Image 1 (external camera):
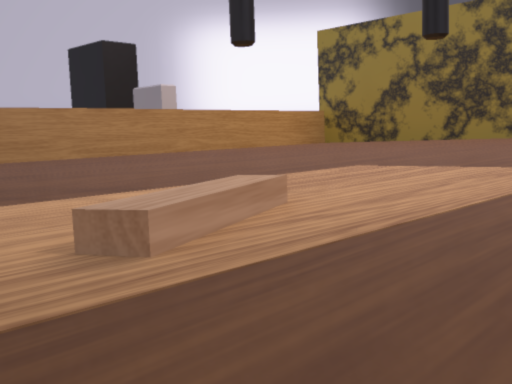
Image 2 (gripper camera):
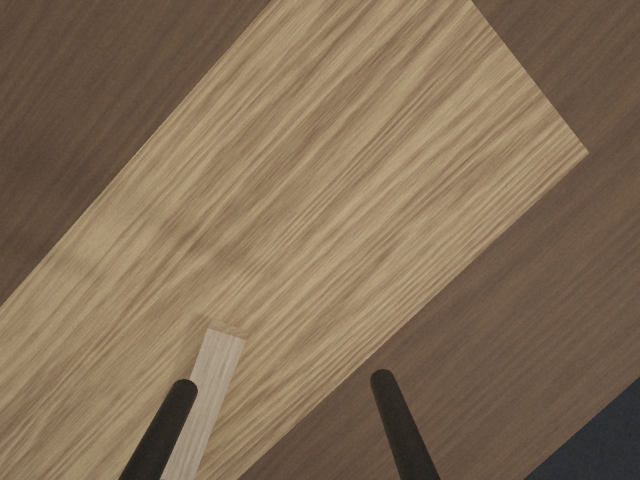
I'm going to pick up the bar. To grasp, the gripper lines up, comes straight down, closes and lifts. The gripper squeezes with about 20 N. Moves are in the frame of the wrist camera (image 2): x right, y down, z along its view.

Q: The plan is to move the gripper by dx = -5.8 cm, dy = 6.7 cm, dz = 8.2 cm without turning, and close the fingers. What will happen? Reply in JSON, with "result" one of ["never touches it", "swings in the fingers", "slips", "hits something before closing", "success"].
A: {"result": "success"}

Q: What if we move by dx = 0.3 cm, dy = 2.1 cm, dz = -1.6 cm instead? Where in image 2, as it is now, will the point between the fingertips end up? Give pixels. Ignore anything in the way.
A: (287, 447)
